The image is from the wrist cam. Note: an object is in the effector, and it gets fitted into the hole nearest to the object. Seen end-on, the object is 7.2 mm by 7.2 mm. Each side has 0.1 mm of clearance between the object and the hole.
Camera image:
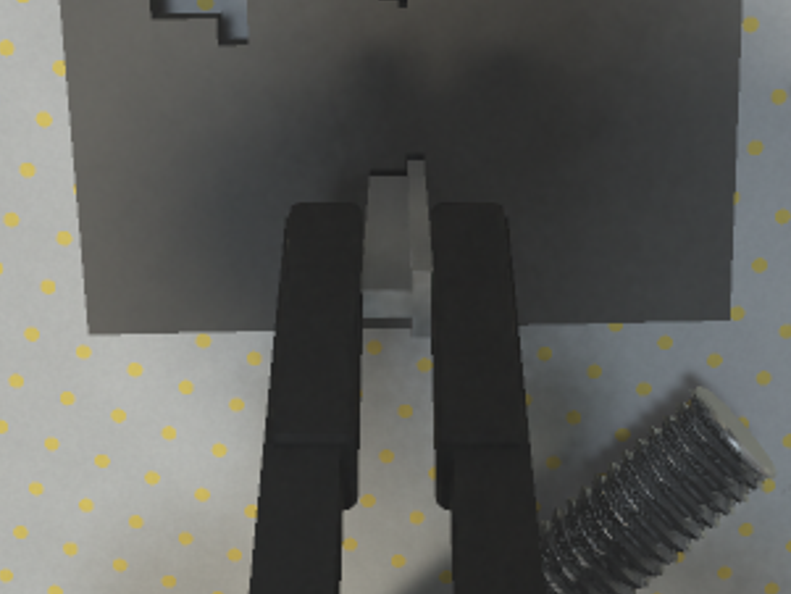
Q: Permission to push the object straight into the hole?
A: Yes. It's lined up and straight, so push it straight in.
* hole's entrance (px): (397, 180)
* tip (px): (396, 185)
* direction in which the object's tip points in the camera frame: [0.00, -0.20, 0.98]
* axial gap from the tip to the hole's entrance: 2.2 mm
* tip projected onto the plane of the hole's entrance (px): (396, 180)
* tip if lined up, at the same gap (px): (397, 185)
